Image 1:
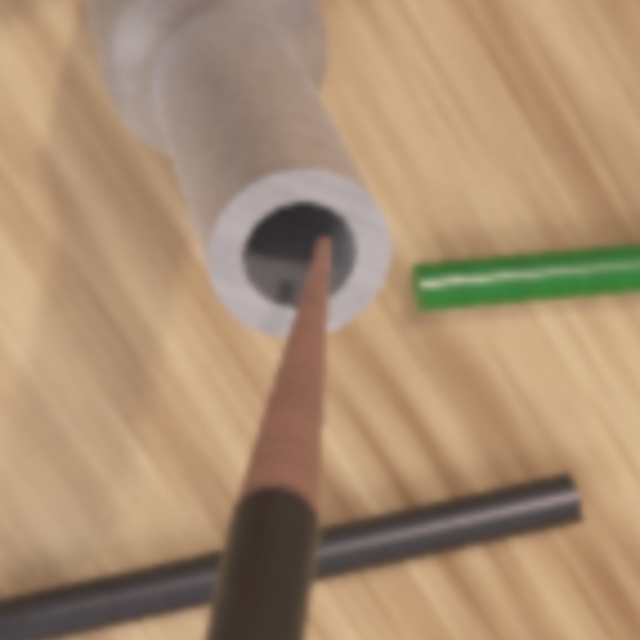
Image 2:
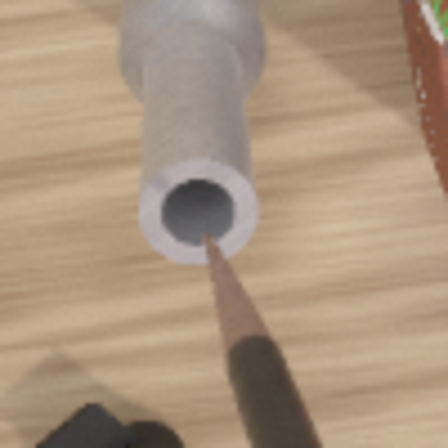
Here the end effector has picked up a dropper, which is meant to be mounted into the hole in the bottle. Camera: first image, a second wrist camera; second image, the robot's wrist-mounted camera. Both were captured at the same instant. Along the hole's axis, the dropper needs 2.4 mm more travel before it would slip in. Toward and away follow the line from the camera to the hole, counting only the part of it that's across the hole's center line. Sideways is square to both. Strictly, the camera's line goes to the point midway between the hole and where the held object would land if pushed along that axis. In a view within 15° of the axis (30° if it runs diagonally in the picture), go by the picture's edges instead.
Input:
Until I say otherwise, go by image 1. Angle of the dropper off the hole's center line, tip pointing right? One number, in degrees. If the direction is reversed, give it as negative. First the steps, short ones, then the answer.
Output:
Tip at (324, 242)
50 mm back along its center line: (275, 518)
If it were straight, that would be at (446, 511)
The difference has a component of 159.3 px left
At about 13.63 px/mm, that's 159.3 / 13.63 = 11.7 mm
Its tail end leans asin(11.7 / 50) = 14° that way, so its tip points right
Answer: 14
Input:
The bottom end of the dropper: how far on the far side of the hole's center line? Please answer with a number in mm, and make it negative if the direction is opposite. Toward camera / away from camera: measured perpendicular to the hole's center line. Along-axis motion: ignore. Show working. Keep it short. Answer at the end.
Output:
Image 1: tip at (324, 242), hole at (299, 255)
Image 2: tip at (207, 236), hole at (198, 212)
Let g be the gap along the axis, d the offset away from image 1's camera, and s the offset to the right in image 1
s ≈ 2.6 mm
In image 1 it looks -0.2 mm out along the axis: 0.43 g + 0.9 d - 0.01 s = -0.2
In image 2 it looks 3.5 mm out along the axis: 0.48 g - 0.03 d + 0.88 s = 3.5
Solving: g = 2.4 mm, d = -1.4 mm
Answer: -1.4
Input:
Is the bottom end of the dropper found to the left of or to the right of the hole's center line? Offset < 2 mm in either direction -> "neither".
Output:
Right
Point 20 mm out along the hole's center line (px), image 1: (338, 346)
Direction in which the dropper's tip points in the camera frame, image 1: [0.19, -0.36, 0.92]
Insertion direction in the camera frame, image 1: [-0.06, -0.34, 0.94]
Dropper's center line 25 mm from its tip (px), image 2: (227, 290)
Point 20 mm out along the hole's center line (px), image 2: (201, 285)
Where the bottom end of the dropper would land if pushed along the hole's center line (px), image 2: (207, 228)
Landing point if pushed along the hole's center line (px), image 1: (319, 232)
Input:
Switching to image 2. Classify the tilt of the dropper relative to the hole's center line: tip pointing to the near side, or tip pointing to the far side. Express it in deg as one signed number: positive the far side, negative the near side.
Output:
13
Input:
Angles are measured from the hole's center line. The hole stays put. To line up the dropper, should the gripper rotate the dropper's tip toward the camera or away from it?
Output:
Rotate the tip 13° toward the camera.
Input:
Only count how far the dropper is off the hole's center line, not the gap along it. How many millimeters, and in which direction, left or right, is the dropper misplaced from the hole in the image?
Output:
1.2 mm, right
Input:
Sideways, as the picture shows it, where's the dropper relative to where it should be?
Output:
Too far right
